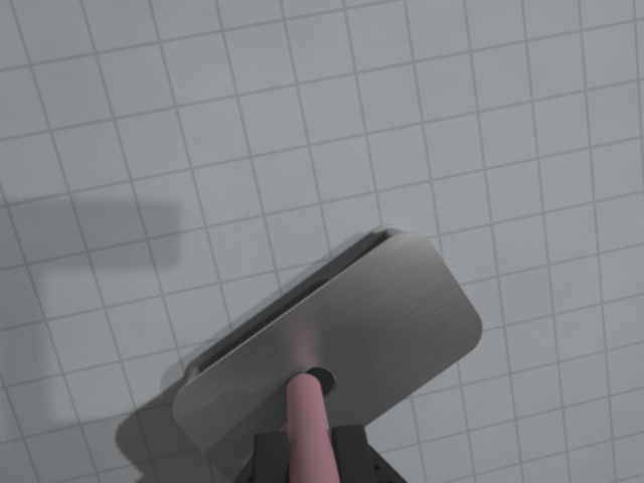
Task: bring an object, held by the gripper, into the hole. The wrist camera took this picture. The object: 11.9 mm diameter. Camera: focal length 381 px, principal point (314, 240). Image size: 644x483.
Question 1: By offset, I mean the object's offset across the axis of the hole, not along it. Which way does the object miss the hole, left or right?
left
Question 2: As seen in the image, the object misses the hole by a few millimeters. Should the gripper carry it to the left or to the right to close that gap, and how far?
To the right, 4.9 mm
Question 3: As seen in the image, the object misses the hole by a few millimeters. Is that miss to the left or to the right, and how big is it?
To the left, 4.9 mm
